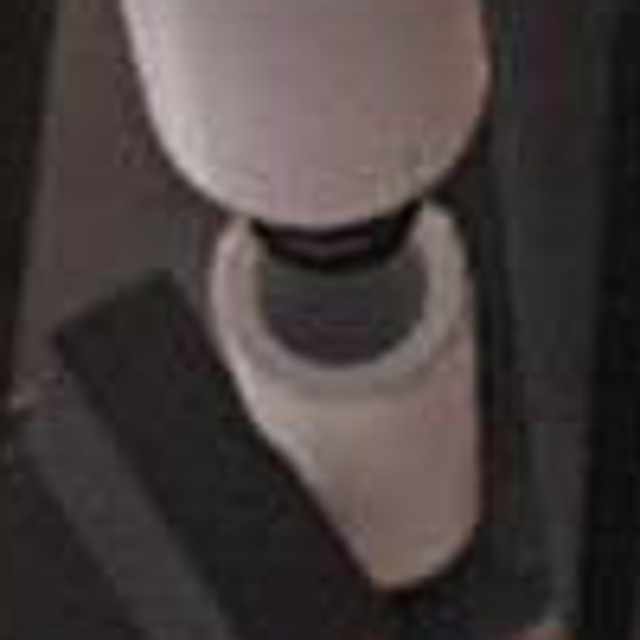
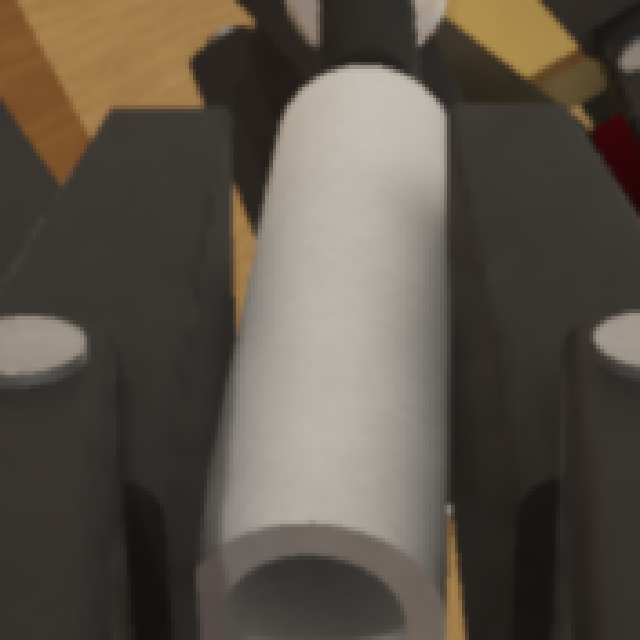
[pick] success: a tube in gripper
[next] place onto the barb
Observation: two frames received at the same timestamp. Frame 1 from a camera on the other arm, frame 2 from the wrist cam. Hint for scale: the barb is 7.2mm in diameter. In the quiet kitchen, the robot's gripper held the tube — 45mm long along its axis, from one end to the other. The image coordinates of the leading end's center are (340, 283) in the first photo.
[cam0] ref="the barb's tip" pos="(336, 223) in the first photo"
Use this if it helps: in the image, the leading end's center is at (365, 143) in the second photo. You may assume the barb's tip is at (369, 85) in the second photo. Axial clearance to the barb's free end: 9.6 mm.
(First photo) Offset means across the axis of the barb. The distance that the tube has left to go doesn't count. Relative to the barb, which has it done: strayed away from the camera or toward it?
away
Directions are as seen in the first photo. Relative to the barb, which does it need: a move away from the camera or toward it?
toward
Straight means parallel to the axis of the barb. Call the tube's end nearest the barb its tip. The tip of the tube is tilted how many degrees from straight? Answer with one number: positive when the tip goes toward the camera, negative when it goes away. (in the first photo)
+6°
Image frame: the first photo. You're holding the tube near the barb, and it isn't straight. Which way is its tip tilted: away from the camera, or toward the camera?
toward
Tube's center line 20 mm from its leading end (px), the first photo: (361, 391)
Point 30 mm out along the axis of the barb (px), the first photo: (368, 459)
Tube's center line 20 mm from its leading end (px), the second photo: (347, 310)
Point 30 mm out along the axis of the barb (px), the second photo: (378, 361)
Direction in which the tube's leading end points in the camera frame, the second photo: [0.07, -0.38, 0.92]
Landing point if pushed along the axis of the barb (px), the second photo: (363, 70)
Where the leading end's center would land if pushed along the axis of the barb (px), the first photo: (328, 196)
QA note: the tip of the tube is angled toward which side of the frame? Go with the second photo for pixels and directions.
Right
